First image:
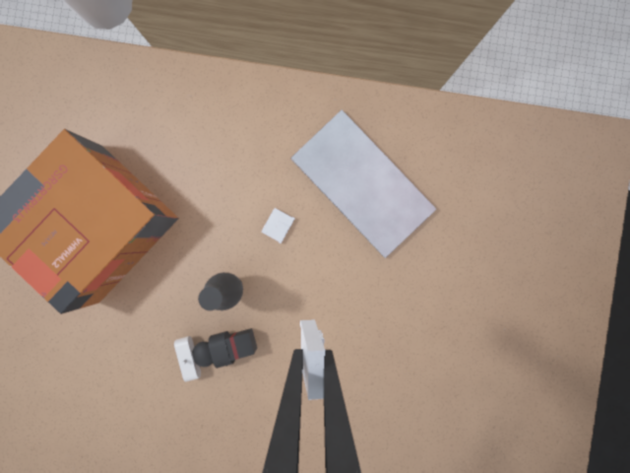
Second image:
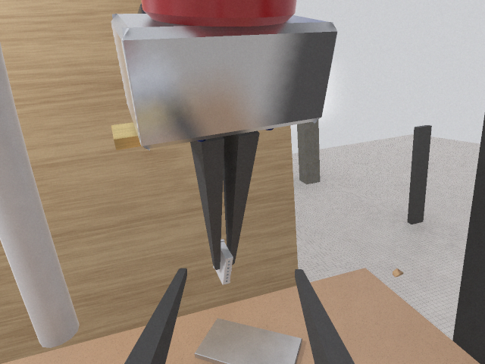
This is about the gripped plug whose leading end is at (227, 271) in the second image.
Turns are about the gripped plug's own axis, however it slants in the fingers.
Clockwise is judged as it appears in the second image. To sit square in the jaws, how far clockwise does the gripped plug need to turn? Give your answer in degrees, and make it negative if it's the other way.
-8
